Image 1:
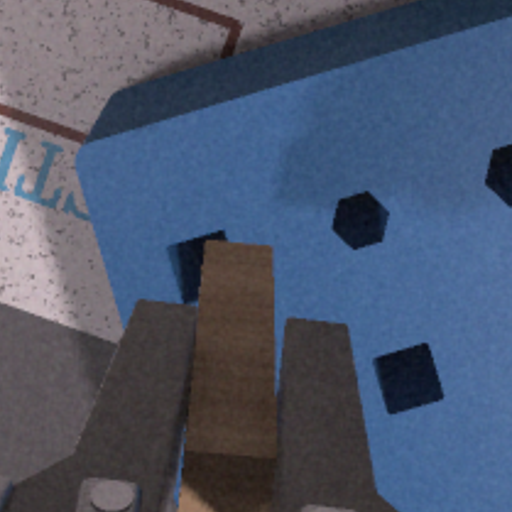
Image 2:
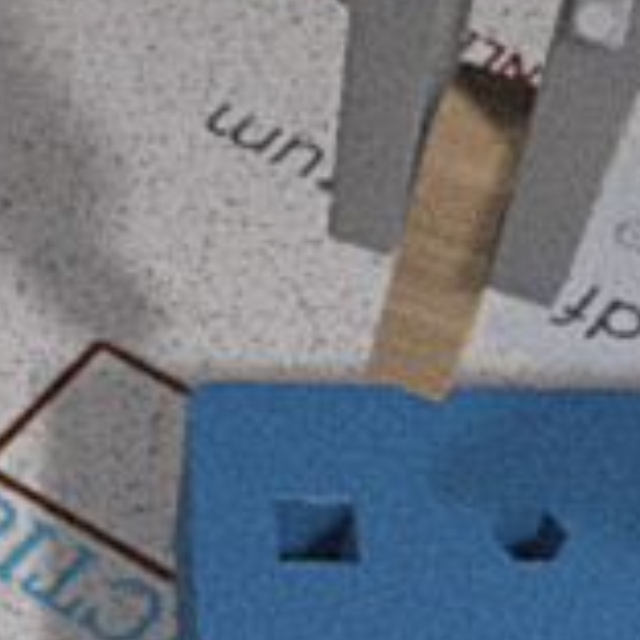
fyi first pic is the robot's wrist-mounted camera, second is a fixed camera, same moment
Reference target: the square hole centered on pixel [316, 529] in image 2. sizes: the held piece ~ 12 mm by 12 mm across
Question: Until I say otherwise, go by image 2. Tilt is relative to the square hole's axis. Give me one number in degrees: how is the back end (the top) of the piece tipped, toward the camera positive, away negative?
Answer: +5°
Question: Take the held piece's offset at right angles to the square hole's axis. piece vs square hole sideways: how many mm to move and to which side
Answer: 9.3 mm, left
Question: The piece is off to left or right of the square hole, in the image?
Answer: Right
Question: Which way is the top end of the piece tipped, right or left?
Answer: It's tipped right.
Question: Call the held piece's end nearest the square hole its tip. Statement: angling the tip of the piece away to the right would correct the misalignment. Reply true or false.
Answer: true
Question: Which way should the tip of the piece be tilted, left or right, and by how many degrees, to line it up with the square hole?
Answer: Right, 2 degrees
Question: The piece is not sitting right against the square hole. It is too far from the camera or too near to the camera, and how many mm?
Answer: Too far from the camera, by 11.9 mm.
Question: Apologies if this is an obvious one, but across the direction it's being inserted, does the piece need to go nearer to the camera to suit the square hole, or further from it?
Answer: nearer
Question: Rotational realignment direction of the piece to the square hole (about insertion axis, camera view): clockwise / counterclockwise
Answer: counterclockwise
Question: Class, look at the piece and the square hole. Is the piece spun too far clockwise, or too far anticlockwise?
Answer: clockwise
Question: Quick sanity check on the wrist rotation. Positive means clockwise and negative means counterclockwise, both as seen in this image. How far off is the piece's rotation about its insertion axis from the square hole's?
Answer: 23°
